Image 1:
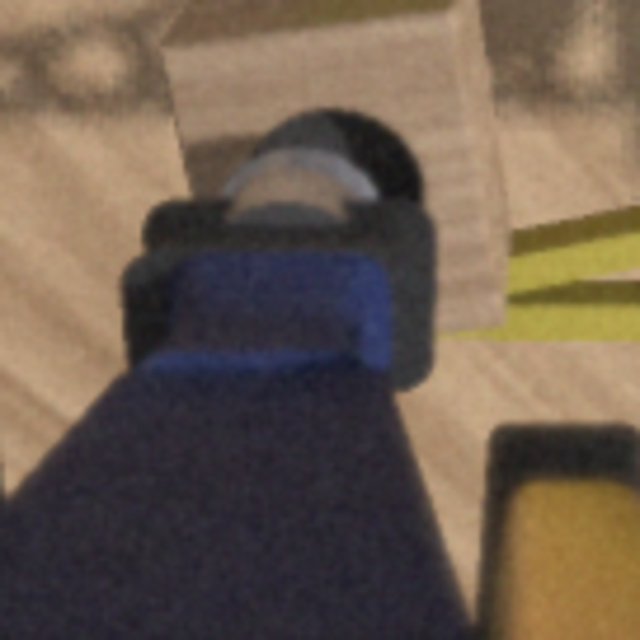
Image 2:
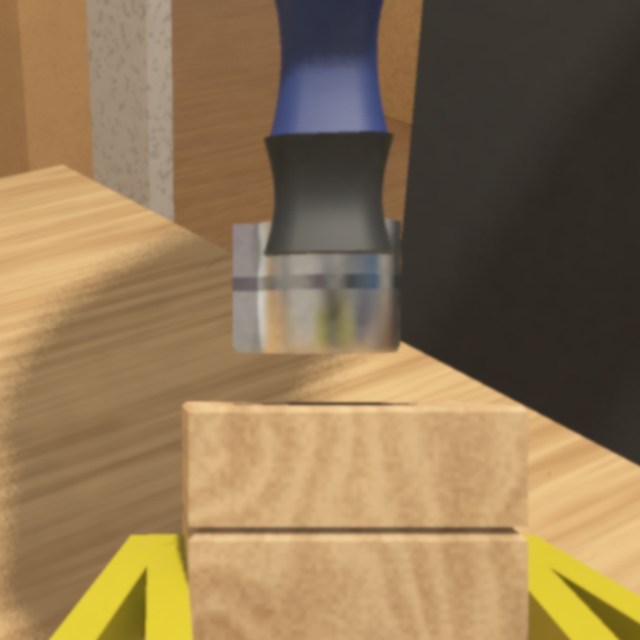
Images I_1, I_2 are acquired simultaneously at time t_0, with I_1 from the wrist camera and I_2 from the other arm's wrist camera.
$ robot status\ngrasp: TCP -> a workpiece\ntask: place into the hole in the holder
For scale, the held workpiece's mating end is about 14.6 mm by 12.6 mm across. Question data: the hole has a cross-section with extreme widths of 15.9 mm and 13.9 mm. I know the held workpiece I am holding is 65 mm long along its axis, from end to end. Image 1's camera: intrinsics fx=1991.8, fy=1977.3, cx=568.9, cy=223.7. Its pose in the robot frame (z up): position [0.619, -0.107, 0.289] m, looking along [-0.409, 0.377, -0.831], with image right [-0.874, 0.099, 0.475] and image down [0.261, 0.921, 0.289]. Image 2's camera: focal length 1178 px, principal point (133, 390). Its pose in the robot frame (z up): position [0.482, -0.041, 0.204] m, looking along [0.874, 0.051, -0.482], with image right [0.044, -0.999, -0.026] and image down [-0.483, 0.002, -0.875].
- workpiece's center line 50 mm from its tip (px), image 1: (223, 586)
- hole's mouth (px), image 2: (336, 404)

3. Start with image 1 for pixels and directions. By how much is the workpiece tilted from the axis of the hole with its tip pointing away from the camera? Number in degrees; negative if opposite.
1.0
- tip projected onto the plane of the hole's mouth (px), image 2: (327, 403)
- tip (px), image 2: (327, 352)
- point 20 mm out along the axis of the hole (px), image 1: (304, 300)
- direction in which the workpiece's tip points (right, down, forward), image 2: [0.01, 1.00, 0.05]
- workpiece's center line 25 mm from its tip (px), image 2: (328, 67)

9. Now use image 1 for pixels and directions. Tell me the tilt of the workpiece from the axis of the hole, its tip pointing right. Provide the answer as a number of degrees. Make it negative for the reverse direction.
-2.2

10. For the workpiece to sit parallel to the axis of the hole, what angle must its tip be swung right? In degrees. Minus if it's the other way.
2.2
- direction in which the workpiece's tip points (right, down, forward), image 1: [-0.05, -0.37, 0.93]
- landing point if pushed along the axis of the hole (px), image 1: (307, 201)
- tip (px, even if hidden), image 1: (300, 223)

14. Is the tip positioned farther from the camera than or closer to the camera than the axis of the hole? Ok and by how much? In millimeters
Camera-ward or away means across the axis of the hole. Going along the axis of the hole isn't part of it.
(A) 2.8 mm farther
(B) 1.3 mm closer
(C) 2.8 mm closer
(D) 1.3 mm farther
D

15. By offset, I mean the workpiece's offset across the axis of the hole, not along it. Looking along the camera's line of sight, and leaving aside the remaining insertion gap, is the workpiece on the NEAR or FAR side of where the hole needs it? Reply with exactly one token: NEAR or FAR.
FAR
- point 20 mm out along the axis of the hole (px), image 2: (335, 173)
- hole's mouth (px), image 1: (335, 193)

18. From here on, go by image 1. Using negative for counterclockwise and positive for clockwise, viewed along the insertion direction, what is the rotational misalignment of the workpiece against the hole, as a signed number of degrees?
+8.5°

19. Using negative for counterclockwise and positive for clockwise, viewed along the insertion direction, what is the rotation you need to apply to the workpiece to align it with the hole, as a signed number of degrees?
-8.5°

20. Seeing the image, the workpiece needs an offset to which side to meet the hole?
The right

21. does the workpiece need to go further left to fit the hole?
no
